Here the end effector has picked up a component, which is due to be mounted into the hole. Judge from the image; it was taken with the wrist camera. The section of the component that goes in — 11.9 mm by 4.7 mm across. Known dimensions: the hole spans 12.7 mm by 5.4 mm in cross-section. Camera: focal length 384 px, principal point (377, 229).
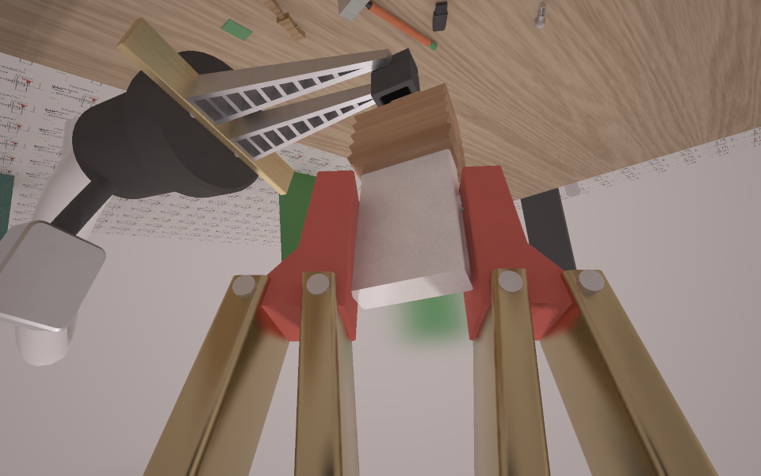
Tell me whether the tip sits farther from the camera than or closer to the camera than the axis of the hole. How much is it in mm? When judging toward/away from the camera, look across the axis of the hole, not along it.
Closer, 15.7 mm
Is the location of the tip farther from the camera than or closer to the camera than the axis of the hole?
Closer
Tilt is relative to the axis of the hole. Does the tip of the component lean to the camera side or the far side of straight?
It leans to the far side, by 8°.
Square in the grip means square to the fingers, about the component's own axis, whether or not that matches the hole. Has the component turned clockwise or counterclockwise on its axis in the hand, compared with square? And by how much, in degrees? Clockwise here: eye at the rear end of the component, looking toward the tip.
Counterclockwise, 20 degrees
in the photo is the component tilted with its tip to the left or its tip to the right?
right
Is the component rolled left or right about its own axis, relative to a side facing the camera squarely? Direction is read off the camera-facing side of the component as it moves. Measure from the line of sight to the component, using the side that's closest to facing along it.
Left
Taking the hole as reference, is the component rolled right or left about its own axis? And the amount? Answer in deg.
Right, 2 degrees
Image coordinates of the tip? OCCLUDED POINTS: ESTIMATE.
(407, 101)
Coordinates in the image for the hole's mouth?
(396, 97)
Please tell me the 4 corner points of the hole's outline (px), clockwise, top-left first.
(380, 98), (407, 87), (412, 96), (385, 107)
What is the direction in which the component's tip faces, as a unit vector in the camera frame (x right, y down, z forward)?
[0.05, -0.75, 0.66]
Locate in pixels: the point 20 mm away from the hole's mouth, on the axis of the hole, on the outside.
(397, 129)
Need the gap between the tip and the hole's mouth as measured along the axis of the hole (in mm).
23.0 mm
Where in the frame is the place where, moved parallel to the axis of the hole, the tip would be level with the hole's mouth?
(404, 63)
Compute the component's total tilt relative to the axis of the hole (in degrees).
8 degrees
